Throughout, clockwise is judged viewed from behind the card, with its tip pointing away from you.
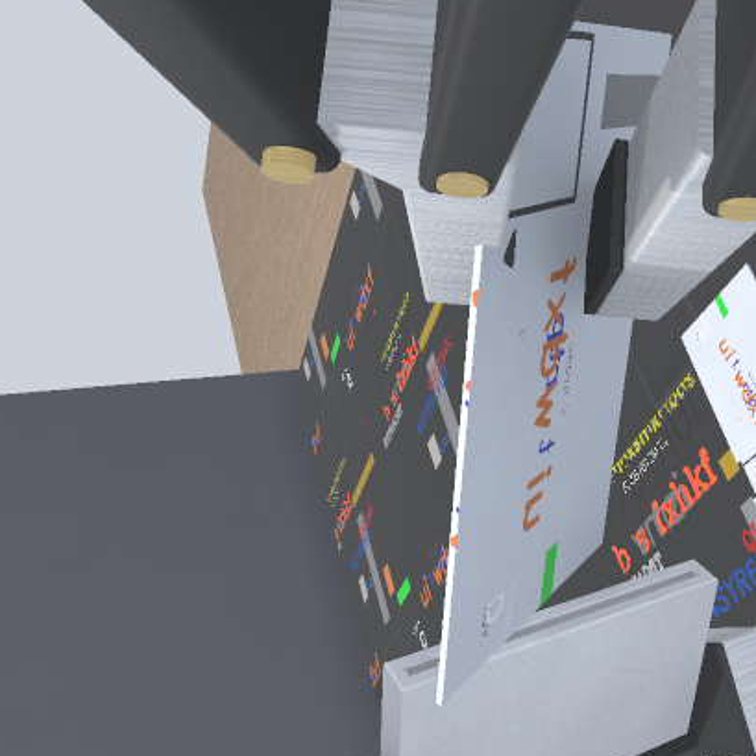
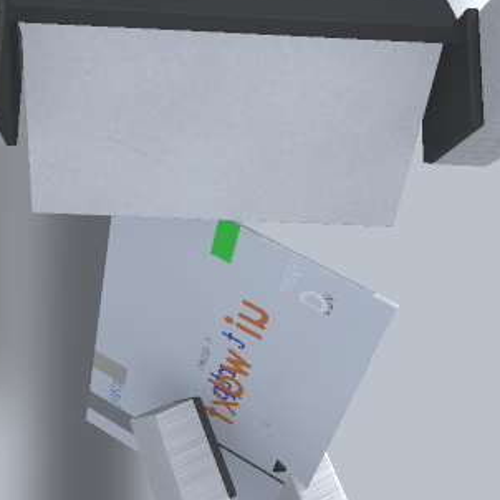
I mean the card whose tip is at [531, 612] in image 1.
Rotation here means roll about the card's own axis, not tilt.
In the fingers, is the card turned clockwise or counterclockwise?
clockwise
